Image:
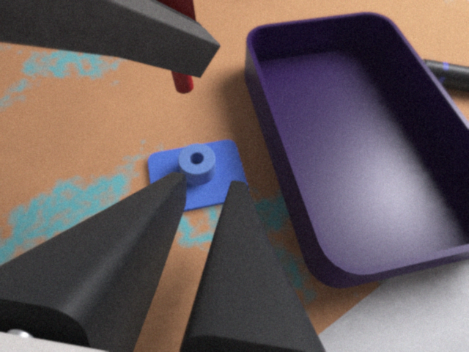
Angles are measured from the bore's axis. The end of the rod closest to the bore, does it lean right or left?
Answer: It leans right.
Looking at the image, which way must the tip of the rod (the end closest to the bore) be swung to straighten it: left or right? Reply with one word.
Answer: left
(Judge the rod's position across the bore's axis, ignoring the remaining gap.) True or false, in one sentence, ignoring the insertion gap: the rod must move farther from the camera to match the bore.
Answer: True, it must move farther from the camera.
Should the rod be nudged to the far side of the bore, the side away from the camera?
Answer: Yes
